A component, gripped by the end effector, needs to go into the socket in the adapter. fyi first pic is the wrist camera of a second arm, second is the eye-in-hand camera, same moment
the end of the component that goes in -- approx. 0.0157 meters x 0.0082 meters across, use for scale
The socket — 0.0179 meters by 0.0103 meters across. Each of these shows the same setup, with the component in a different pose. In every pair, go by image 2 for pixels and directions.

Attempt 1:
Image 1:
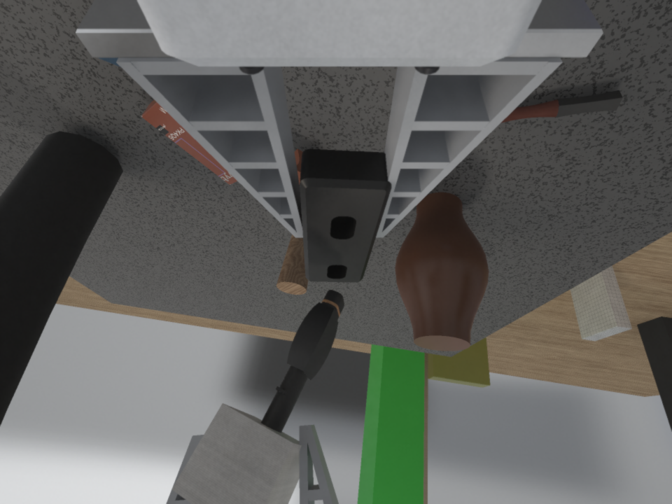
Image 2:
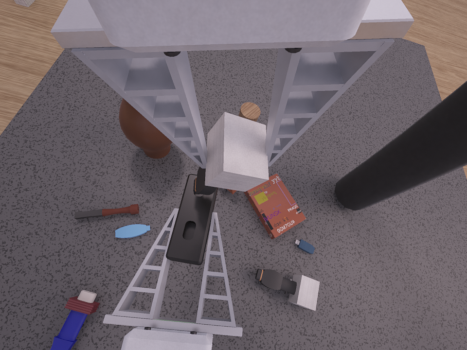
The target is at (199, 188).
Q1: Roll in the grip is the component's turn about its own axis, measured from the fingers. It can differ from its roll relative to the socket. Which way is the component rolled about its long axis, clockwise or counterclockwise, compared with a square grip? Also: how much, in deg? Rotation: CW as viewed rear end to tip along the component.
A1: 2° clockwise
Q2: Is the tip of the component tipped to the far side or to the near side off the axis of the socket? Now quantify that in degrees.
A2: 12° to the far side
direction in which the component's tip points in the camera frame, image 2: [-0.47, 0.32, 0.82]

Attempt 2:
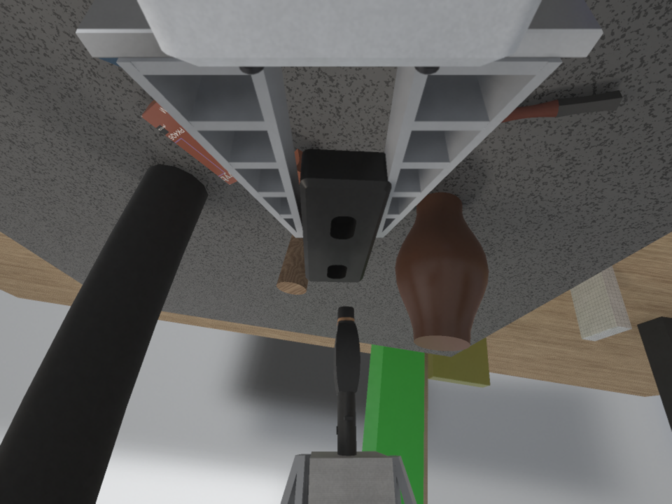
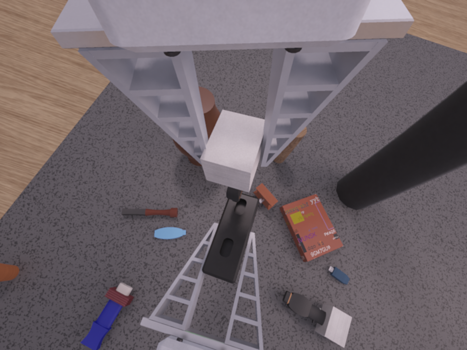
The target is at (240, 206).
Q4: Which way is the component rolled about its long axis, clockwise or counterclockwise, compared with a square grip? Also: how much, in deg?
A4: 19° clockwise
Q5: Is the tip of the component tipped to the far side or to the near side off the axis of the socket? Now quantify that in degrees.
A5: 0°
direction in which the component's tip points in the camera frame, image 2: [0.02, 0.45, 0.89]

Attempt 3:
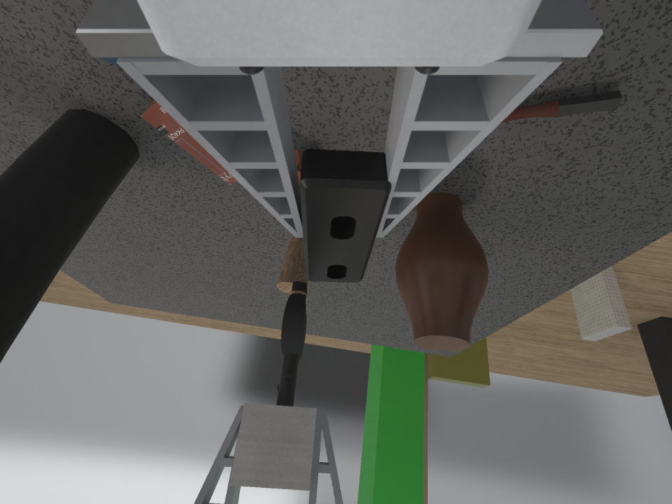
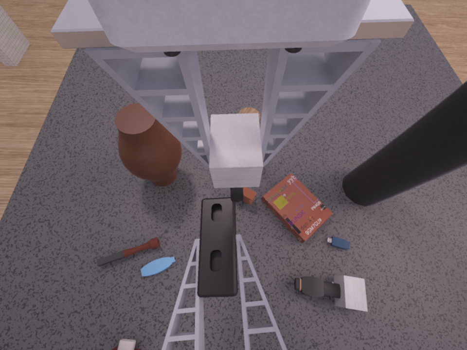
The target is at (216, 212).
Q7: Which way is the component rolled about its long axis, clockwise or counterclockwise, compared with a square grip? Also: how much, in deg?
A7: 0°
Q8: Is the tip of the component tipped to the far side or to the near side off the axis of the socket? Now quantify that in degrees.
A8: 1° to the far side
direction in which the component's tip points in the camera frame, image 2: [0.02, 0.45, 0.89]

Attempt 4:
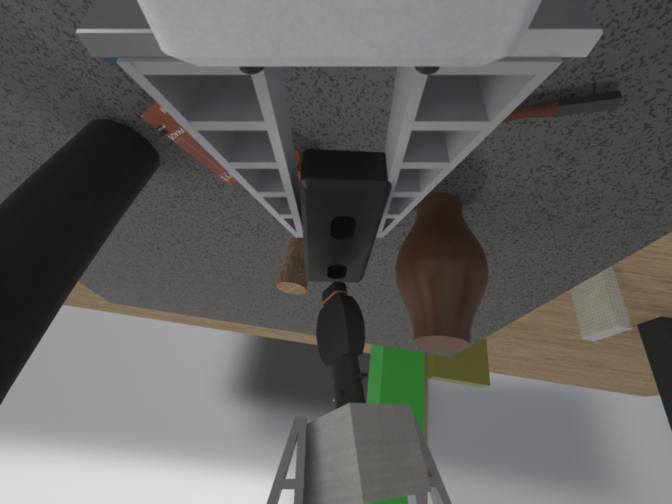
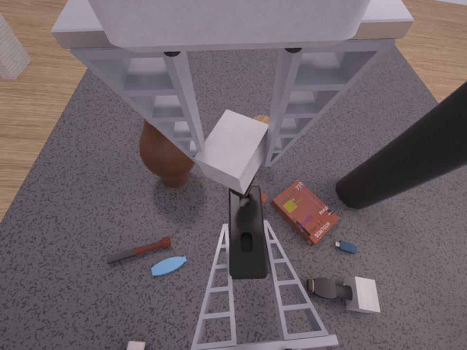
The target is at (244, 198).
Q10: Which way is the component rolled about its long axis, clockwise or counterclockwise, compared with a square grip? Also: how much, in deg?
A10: 31° clockwise
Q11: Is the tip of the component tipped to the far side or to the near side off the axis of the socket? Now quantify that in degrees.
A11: 10° to the far side
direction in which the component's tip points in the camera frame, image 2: [0.13, 0.39, 0.91]

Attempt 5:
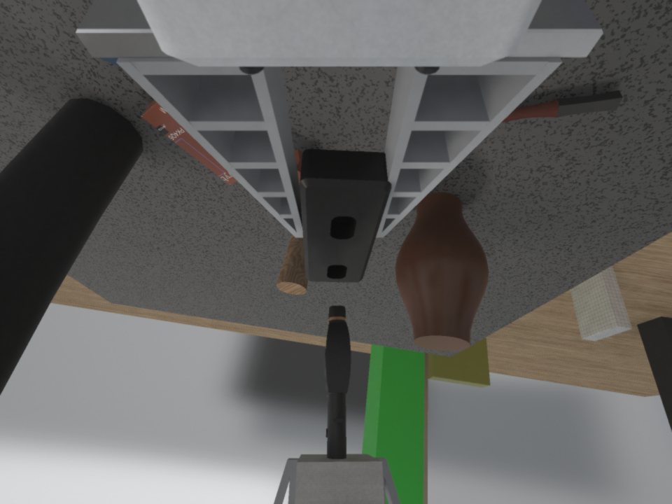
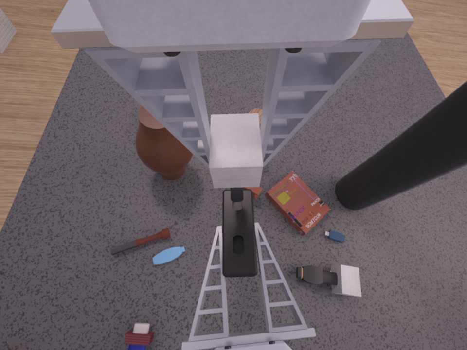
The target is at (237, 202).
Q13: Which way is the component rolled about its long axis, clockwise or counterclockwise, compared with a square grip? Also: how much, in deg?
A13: 0°
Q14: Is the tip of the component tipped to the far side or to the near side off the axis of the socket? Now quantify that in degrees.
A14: 0°
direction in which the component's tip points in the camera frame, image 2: [0.02, 0.45, 0.89]
